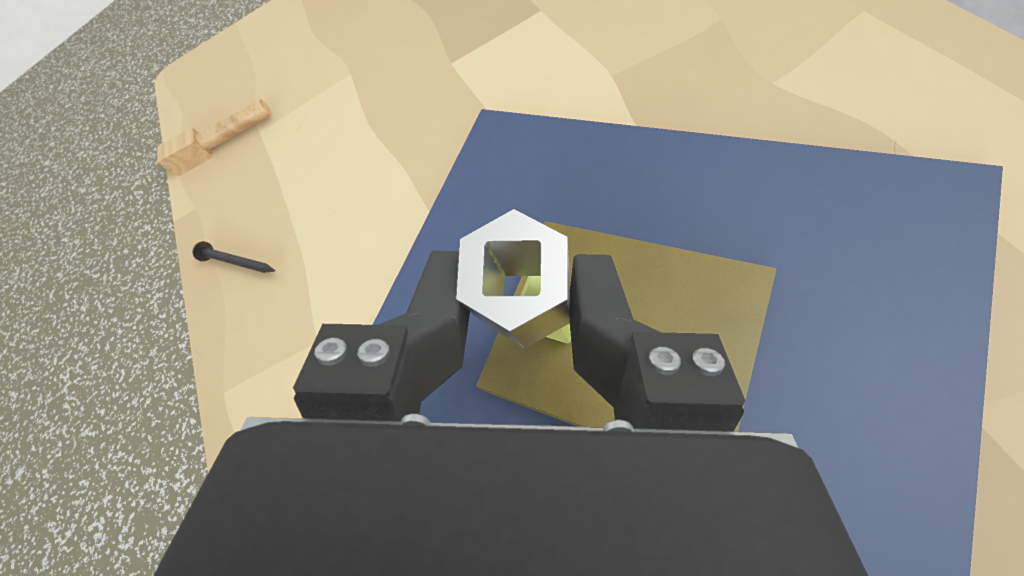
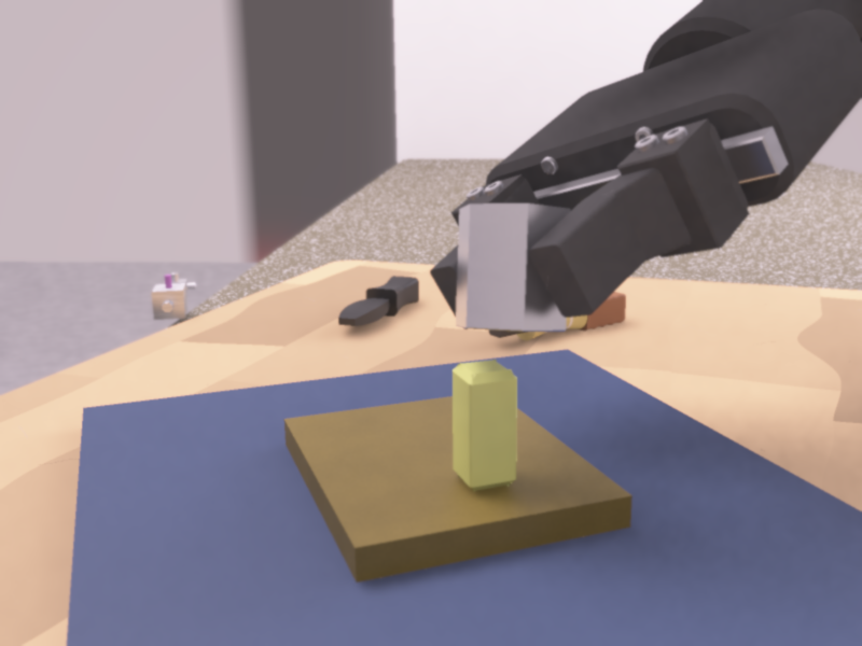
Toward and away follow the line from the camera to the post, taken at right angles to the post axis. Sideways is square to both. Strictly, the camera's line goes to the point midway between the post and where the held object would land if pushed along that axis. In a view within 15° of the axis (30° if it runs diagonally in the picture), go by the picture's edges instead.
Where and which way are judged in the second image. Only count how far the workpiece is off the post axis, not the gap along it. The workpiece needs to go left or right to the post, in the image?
Left
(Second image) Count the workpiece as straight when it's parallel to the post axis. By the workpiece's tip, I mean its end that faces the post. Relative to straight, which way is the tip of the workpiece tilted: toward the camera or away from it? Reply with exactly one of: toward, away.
toward
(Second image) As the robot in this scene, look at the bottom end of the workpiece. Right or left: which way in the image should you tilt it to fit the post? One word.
right
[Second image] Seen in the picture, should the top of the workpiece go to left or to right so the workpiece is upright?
left
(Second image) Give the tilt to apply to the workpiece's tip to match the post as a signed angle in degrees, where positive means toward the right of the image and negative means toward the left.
+2°
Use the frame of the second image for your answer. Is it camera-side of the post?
No.
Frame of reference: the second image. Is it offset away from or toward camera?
Away
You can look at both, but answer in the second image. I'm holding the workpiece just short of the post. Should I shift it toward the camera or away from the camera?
I should shift it toward the camera.
